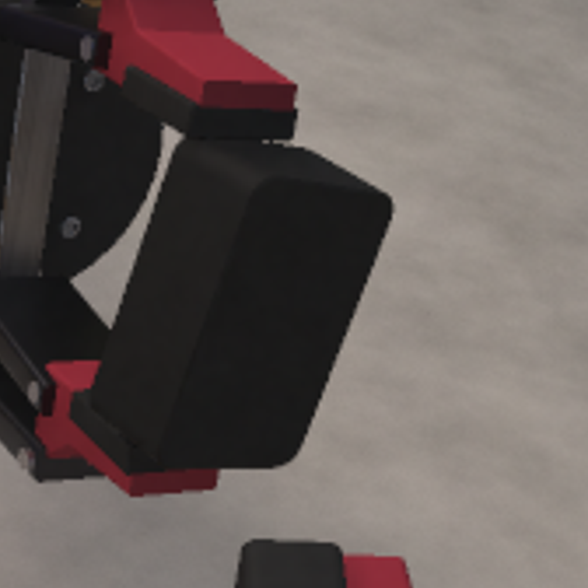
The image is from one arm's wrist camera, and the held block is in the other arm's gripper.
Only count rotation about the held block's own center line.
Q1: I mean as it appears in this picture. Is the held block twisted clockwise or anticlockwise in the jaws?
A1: Clockwise
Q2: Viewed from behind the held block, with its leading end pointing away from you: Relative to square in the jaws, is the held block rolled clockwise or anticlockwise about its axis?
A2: Anticlockwise
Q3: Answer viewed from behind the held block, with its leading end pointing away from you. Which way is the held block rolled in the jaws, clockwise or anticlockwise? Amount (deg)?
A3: Anticlockwise, 9°
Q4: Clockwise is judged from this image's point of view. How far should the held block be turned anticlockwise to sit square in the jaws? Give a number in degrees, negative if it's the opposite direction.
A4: 9
